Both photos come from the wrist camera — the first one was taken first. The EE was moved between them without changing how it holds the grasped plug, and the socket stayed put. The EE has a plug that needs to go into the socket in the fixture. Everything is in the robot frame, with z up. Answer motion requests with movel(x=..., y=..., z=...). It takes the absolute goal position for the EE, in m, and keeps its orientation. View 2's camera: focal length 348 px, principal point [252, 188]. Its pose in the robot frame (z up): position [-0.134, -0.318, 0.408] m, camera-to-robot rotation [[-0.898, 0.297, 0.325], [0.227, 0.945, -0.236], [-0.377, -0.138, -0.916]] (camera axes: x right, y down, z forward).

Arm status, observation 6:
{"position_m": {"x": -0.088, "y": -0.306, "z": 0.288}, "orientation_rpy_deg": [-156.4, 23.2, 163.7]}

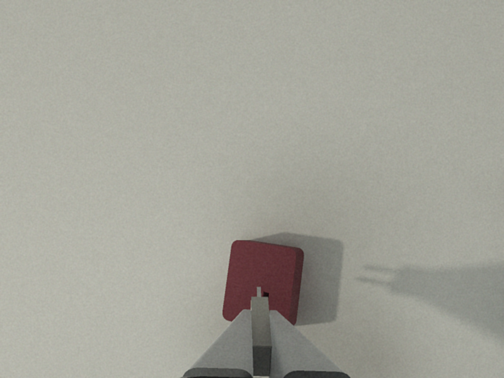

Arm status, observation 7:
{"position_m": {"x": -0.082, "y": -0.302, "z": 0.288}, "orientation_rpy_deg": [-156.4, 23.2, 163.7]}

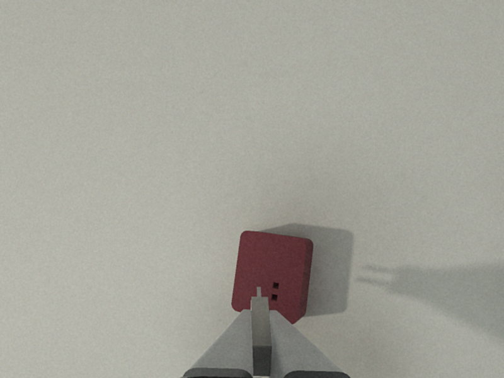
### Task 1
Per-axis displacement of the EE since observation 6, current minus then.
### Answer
{"x": 0.006, "y": 0.004, "z": 0.000}
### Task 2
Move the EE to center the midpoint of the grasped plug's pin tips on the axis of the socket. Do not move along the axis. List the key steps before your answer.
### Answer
Now at {"x": -0.082, "y": -0.302, "z": 0.288}
Move by {"x": -0.002, "y": 0.001, "z": 0.000}
x: -0.082 - 0.002 = -0.084
y: -0.302 + 0.001 = -0.301
z: 0.288 + 0.000 = 0.288
=> movel(x=-0.084, y=-0.301, z=0.288)
